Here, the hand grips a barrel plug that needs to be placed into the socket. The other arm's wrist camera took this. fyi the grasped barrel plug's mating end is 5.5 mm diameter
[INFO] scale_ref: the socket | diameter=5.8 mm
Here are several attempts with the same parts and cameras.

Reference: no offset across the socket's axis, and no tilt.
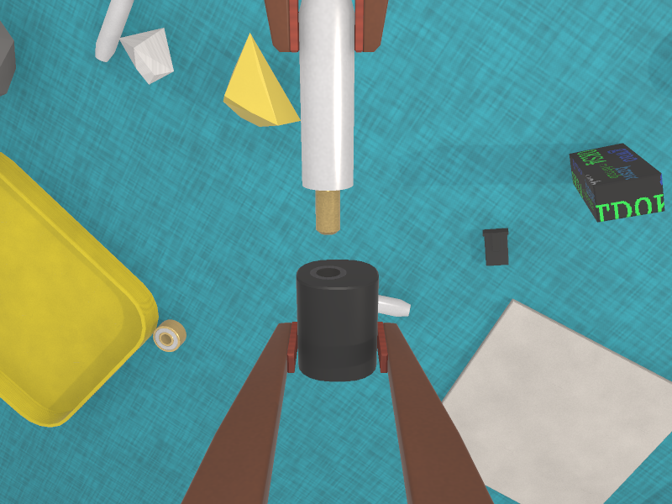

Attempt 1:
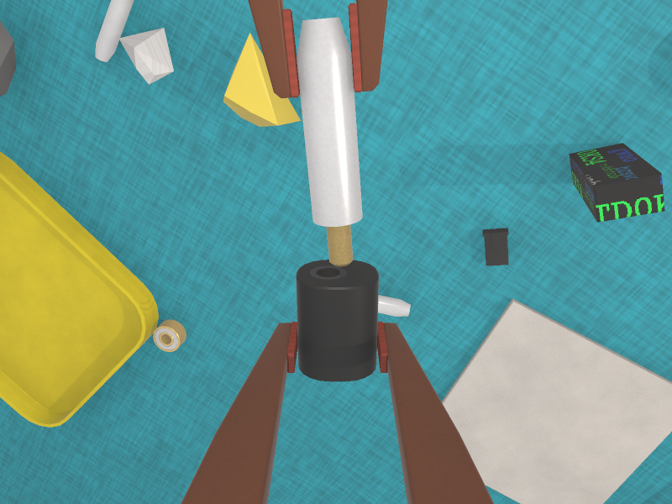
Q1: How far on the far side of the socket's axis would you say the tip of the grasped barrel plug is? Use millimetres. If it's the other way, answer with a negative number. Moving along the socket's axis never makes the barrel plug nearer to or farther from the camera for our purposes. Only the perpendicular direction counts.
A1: 0.6

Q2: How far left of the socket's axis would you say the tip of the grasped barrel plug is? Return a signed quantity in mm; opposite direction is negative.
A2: -3.1

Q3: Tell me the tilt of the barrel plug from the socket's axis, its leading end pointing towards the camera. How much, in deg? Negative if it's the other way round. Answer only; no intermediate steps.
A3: -2
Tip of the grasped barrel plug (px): (341,263)

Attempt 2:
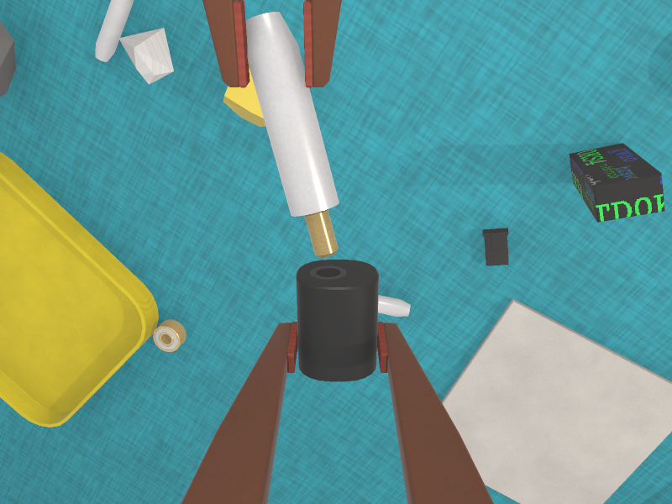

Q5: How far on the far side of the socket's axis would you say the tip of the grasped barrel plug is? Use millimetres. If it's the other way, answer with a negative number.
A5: 0.0

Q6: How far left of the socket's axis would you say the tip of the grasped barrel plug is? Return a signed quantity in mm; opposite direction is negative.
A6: 0.1

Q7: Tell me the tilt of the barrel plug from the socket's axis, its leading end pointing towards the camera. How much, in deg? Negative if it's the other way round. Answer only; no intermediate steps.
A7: 7
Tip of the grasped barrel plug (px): (327,254)

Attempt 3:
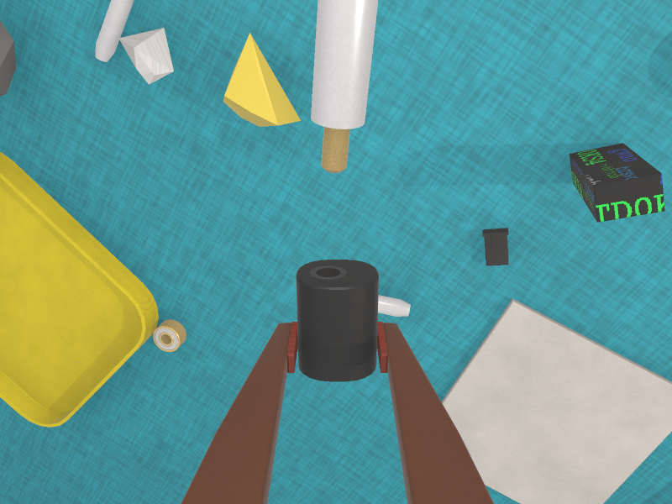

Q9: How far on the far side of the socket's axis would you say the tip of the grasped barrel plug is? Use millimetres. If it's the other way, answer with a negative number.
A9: -0.6

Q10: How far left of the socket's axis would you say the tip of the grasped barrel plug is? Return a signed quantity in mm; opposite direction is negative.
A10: -1.3

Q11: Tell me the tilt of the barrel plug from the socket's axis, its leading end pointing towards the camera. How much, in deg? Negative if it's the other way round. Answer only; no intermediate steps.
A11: -11
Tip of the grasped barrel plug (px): (333,169)

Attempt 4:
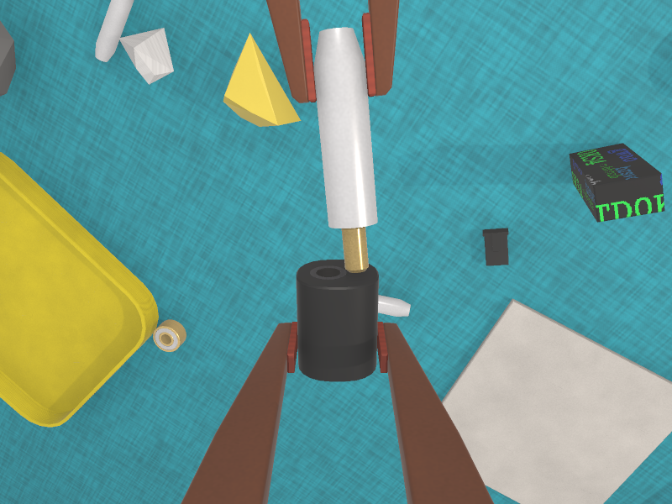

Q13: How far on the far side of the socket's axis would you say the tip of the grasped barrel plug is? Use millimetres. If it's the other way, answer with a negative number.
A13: 0.0

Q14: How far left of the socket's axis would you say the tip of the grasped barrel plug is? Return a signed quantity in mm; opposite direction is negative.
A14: -6.7

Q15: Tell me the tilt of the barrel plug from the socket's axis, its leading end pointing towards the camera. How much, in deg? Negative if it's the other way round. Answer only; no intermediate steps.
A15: 8
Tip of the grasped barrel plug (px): (357,270)

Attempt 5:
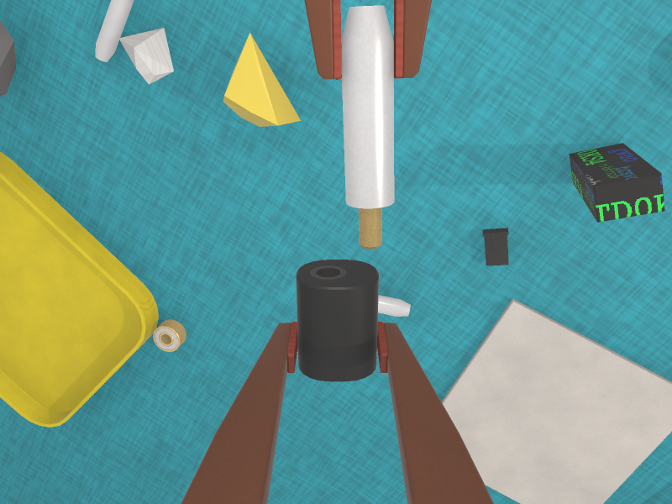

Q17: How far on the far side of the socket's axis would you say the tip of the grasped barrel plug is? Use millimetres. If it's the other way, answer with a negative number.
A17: 6.0

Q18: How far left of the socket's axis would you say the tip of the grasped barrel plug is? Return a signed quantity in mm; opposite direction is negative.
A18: -9.9

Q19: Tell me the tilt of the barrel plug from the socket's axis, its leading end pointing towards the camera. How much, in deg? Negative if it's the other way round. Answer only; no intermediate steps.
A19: 0
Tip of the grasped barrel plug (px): (370,246)

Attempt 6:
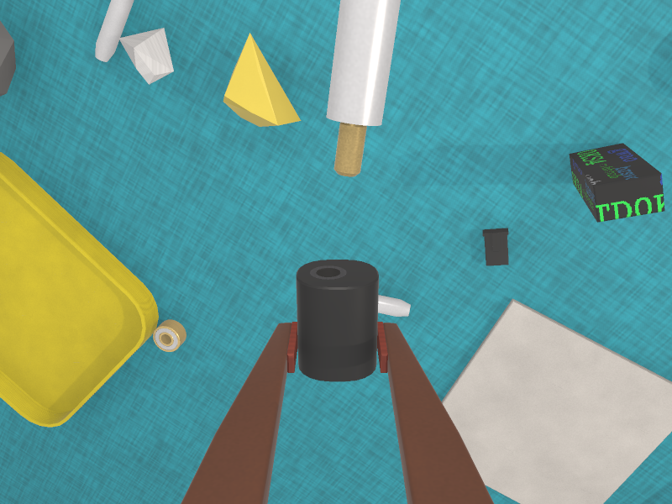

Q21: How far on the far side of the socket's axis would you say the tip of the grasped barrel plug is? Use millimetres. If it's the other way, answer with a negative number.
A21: -6.4

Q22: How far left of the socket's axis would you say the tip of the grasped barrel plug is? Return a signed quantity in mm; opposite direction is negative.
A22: -4.0

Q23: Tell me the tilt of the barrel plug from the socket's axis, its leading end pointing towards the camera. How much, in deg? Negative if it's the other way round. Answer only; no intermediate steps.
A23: 0
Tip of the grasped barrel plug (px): (346,174)

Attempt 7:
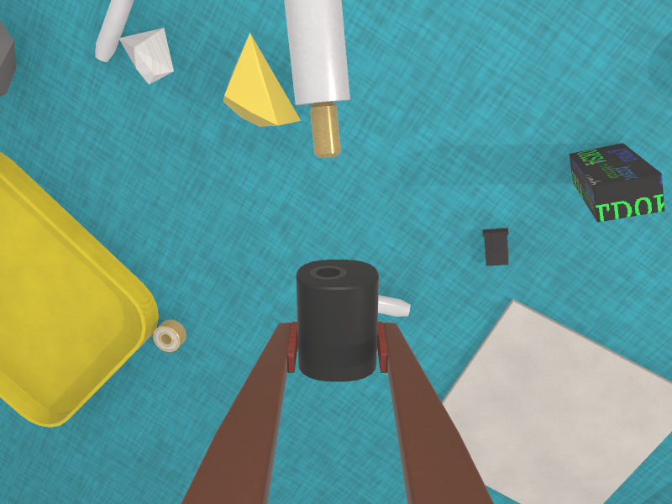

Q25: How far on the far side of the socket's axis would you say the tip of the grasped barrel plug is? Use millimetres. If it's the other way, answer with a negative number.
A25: -4.4

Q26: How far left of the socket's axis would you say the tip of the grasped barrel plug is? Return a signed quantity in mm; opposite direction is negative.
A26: -0.1

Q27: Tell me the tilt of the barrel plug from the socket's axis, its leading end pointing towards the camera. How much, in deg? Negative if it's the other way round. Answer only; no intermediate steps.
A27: 7
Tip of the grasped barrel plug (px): (328,156)
